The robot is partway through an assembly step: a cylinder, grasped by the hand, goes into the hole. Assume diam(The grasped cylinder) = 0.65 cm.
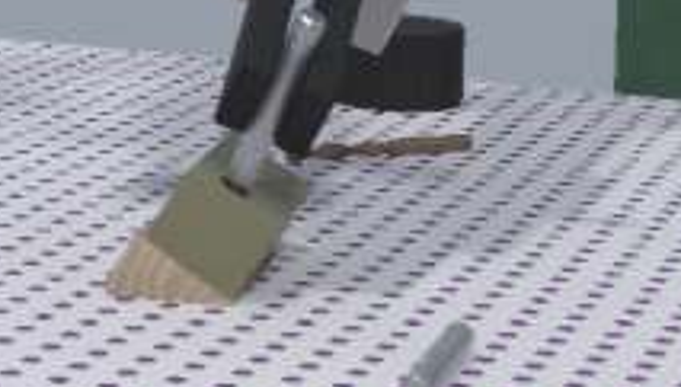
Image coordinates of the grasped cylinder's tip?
[239, 179]
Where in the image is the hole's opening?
[234, 186]
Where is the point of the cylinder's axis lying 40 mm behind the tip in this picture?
[307, 27]
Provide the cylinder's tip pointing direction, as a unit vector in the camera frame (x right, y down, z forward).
[-0.35, 0.87, 0.34]
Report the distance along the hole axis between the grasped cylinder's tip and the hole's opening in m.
0.0024 m
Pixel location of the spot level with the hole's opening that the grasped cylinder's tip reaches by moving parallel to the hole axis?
[233, 188]
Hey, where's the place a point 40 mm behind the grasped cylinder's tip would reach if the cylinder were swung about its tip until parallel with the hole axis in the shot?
[340, 31]
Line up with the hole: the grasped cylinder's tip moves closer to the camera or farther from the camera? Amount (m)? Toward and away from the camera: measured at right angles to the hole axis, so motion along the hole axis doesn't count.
Hard to tell from this view: somewhere between 0.0060 m closer and 0.0050 m farther. I'd look again from closer, or from another side.
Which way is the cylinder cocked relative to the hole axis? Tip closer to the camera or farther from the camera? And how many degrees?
Farther, 12 deg
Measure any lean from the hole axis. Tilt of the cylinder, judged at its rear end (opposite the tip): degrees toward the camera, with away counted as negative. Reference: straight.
12°
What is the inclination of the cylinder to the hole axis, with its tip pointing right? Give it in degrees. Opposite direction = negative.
9
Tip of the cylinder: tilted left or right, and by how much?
Right by 9°
